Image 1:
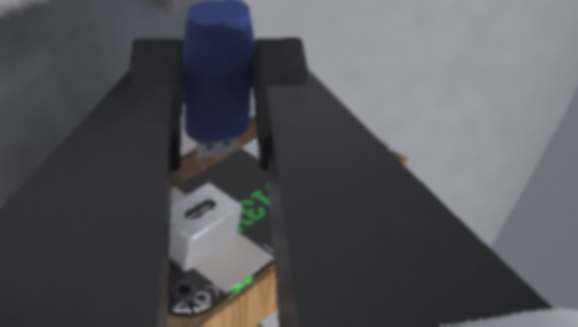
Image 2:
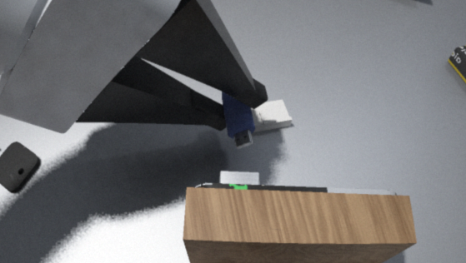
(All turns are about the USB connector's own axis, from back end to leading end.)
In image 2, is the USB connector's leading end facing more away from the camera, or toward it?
toward

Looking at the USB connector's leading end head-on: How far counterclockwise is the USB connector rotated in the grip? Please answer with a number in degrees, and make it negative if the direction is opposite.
-16
